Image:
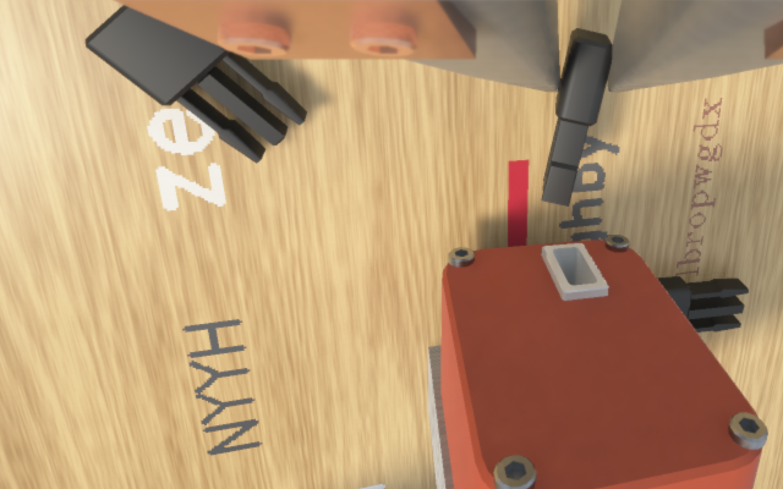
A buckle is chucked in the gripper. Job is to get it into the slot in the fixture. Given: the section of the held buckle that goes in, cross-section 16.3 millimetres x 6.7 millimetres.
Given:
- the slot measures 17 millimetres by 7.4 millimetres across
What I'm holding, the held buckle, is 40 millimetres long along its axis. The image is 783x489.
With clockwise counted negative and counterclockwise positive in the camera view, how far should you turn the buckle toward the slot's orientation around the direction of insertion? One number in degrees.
+17°

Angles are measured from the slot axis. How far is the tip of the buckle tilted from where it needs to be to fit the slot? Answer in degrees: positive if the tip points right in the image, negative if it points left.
-8°

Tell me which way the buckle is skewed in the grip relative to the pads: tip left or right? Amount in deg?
13 degrees left

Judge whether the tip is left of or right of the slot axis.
Left

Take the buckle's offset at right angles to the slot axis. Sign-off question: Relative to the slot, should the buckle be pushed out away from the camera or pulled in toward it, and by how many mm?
In toward the camera, 3.8 mm

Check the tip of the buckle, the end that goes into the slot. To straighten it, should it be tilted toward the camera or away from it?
Away from it

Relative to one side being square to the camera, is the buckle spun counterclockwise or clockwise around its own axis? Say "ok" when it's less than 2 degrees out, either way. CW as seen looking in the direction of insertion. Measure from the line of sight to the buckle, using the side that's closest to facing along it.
Counterclockwise

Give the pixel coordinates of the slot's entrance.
(574, 265)

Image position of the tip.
(555, 192)

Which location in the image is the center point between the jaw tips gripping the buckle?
(583, 79)

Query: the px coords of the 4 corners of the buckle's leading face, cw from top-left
(543, 179), (568, 184), (568, 206), (541, 200)

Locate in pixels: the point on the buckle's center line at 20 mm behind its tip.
(573, 116)

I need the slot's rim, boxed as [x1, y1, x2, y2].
[551, 246, 598, 285]

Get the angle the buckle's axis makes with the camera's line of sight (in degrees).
69

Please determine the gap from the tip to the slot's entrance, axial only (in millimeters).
18.0

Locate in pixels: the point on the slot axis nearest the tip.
(579, 201)

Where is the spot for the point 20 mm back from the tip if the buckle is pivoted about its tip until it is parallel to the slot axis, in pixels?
(561, 116)

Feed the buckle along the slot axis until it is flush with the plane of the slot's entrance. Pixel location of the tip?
(550, 255)

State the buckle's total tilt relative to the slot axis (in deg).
9
